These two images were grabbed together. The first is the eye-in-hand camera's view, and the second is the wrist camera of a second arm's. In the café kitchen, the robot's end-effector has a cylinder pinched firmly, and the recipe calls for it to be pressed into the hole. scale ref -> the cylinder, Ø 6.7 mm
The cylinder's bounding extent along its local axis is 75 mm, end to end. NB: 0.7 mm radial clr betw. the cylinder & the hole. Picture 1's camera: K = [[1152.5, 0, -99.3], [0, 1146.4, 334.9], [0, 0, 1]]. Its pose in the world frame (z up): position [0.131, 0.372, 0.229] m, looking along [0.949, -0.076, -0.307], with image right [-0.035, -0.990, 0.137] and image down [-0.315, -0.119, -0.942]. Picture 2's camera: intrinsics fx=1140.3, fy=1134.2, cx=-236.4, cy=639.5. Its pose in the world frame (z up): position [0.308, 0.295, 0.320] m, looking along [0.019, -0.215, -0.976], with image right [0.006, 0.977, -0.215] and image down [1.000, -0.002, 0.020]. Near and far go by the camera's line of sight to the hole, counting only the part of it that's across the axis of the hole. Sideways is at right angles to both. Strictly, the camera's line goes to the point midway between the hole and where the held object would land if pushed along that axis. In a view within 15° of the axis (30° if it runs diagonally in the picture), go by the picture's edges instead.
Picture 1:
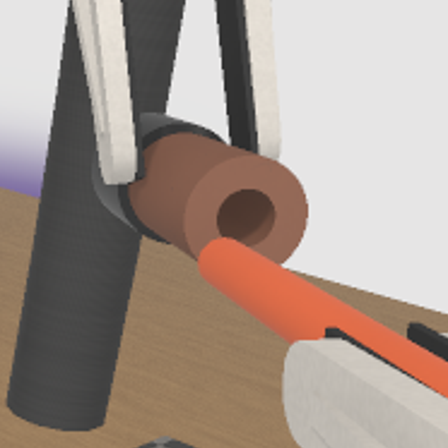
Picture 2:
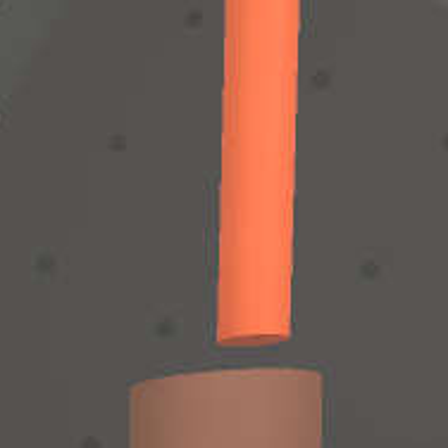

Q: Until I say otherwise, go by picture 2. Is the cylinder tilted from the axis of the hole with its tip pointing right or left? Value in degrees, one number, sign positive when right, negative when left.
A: -1
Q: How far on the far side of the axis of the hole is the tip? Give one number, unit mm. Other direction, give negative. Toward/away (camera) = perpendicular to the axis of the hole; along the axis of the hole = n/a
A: 6
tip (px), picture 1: (222, 262)
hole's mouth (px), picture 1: (246, 218)
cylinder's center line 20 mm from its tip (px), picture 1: (273, 295)
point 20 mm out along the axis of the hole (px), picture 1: (300, 245)
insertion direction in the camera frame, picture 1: [-0.04, -0.26, 0.96]
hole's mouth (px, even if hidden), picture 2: (223, 383)
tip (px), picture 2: (252, 340)
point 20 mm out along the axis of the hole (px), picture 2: (225, 173)
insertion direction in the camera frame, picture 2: [0.02, 1.00, 0.07]
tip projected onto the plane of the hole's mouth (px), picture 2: (252, 389)
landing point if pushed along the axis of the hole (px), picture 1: (211, 254)
